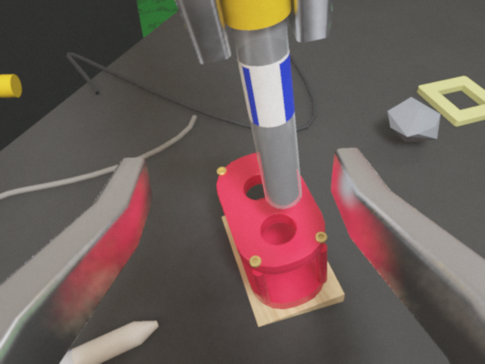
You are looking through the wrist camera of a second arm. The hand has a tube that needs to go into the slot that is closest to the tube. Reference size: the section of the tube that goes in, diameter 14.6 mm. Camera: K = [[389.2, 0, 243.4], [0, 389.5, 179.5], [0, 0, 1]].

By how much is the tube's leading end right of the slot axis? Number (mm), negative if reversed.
4.4
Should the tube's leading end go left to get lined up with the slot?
Yes
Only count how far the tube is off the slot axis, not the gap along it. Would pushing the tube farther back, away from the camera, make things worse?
Yes
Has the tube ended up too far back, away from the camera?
Yes
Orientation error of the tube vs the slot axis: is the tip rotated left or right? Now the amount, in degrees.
0°
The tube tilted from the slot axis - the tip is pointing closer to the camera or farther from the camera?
Closer
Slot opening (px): [277, 228]
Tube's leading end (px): [283, 195]
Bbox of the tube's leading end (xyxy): [267, 183, 300, 208]
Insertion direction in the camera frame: [0.16, 0.63, 0.76]
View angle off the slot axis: 32°
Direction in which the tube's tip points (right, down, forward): [0.17, 0.65, 0.74]
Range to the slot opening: 16.9 cm
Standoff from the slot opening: 17.6 mm
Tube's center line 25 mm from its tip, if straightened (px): [277, 153]
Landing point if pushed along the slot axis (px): [287, 219]
